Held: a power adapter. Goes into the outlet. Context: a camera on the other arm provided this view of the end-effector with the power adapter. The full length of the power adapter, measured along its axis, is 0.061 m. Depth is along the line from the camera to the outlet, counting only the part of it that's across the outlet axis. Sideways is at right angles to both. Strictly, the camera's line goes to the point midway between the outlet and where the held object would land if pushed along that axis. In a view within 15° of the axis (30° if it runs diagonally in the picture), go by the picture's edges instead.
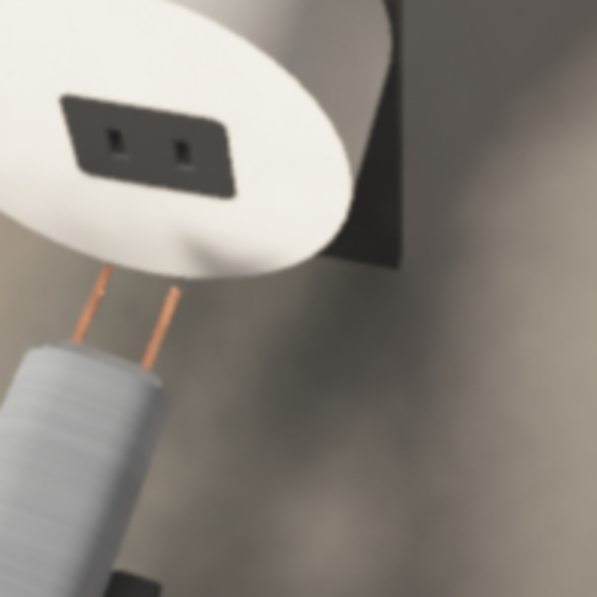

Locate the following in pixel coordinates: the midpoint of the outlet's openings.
[149, 149]

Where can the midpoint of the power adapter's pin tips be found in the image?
[140, 282]

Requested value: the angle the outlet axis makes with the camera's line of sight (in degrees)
57 deg

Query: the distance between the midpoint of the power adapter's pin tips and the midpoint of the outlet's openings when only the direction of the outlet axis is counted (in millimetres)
16.3 mm

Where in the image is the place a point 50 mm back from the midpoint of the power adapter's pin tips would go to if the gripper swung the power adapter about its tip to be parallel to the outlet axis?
[26, 564]

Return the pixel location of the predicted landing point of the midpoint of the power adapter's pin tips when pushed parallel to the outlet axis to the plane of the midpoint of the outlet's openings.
[170, 208]

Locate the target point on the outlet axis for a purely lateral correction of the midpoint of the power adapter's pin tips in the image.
[116, 224]

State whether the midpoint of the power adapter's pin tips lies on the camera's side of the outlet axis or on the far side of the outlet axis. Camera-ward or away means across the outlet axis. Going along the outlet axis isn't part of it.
Far side

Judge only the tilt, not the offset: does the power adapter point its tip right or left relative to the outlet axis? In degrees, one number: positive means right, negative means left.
0

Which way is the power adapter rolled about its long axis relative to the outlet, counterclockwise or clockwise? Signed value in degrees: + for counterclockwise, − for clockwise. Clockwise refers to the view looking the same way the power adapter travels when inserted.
-19

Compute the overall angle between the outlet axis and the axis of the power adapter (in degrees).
3 deg
